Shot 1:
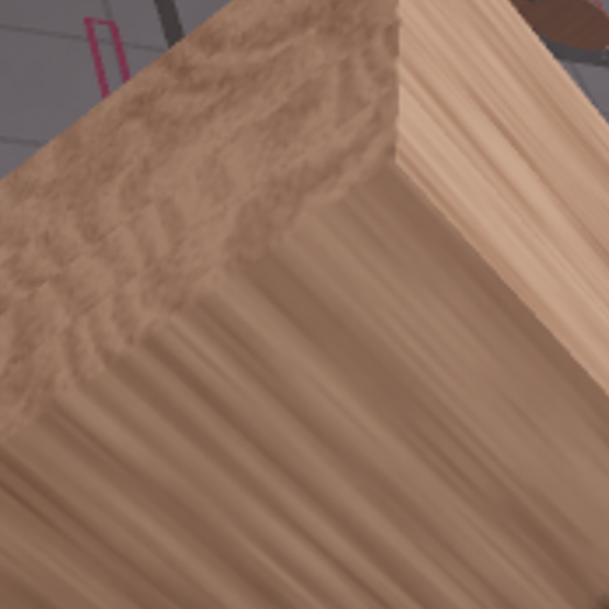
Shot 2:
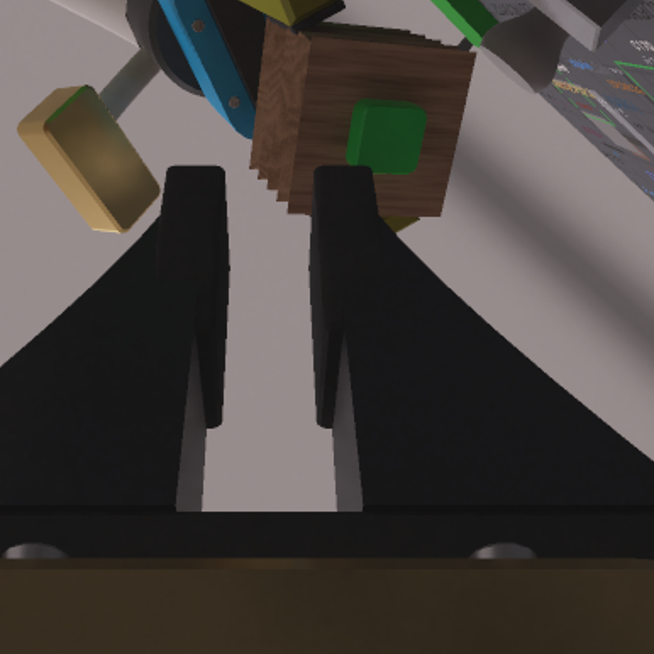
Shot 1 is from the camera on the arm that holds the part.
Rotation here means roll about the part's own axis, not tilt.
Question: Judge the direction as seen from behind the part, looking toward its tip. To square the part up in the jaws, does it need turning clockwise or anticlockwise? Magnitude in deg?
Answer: 32 degrees clockwise
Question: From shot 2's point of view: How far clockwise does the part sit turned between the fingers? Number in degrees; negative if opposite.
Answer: +32
